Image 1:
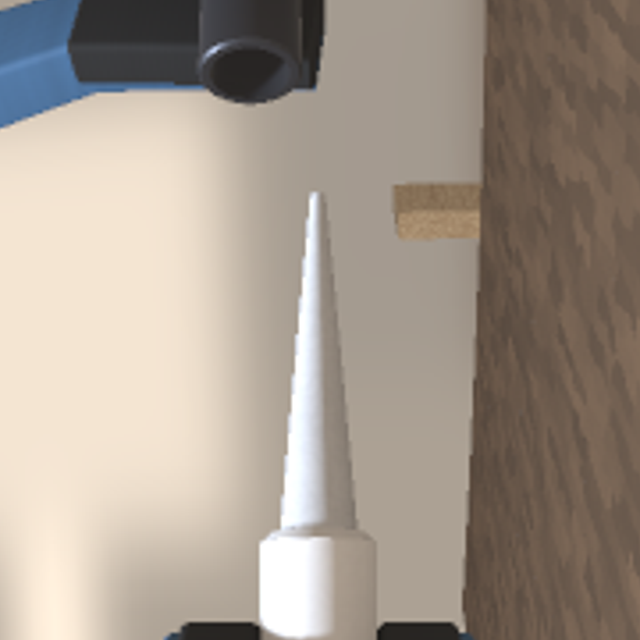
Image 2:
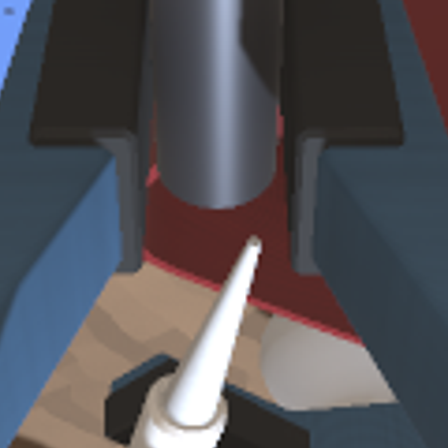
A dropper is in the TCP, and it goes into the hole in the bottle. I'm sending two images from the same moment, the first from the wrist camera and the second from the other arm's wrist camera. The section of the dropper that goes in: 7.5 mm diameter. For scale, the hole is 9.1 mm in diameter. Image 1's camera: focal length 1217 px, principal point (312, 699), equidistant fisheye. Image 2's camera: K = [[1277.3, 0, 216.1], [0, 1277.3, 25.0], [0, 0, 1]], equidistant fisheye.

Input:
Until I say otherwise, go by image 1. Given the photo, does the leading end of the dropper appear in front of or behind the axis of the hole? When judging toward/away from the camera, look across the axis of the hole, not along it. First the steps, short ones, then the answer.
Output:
Image 1: tip at (318, 195), hole at (250, 74)
Image 2: tip at (255, 241), hole at (216, 165)
Let g be the gap along the axis, d the offset away from image 1's camera, and s the offset to the right in image 1
s ≈ 7.1 mm
In image 1 it looks 12.5 mm out along the axis: 0.75 g + 0.66 d - 0.02 s = 12.5
In image 2 it looks 4.4 mm across the axis (right is positive): -1.0 d - 0.05 s = 4.4
Solving: g = 21.0 mm, d = -4.8 mm
=> in front
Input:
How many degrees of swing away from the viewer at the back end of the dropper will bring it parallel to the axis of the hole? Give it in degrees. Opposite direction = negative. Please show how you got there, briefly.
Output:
If it were straight, the dropper would be seen about 54° from end-on
It's seen about 68° from end-on
Its back end leans 68 - 54 = 14° away from the viewer, so its tip points toward the viewer
=> -14
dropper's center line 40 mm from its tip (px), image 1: (319, 585)
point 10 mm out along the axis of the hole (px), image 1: (249, 141)
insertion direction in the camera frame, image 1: [-0.02, -0.98, 0.20]
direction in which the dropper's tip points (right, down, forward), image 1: [0.00, -1.00, -0.03]
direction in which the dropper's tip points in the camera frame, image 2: [0.23, -0.75, -0.62]
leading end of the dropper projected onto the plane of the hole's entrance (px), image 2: (259, 113)
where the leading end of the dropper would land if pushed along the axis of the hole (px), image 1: (313, 45)
